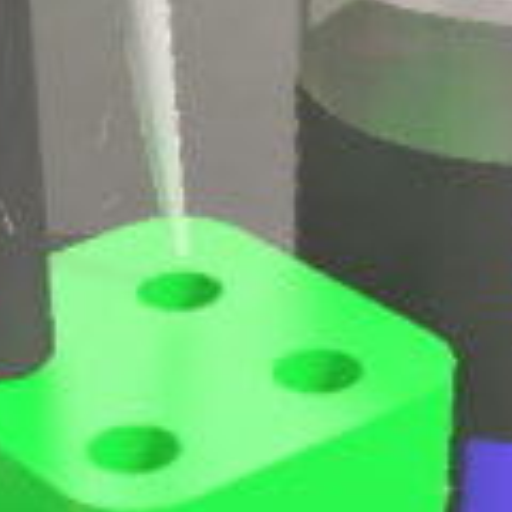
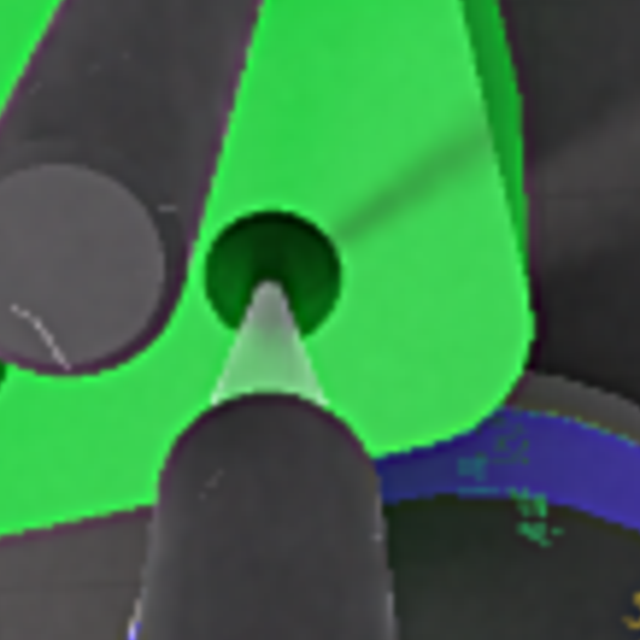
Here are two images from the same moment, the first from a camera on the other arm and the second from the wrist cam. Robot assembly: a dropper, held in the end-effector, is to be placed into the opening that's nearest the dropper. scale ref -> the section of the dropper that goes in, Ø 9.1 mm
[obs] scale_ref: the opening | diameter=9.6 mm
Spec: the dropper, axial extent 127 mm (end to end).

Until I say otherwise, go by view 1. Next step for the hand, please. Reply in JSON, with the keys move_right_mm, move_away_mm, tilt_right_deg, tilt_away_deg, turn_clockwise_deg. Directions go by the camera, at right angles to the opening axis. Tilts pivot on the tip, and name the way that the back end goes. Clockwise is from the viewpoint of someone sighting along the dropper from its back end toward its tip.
{"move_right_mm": 0.0, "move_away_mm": 0.0, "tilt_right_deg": 7, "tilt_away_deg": -1, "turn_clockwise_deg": 0}
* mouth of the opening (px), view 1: (179, 291)
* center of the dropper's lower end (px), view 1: (178, 252)
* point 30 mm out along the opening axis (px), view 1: (171, 14)
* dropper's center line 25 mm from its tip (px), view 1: (142, 22)
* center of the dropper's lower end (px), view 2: (269, 296)
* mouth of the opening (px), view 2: (272, 277)
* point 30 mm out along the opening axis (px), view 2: (244, 422)
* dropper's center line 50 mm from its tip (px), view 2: (267, 481)
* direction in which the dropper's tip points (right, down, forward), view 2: [0.01, -0.19, 0.98]
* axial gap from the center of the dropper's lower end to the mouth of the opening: 4.5 mm
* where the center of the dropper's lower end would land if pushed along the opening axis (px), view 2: (272, 277)
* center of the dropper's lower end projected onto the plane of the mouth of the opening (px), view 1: (180, 290)
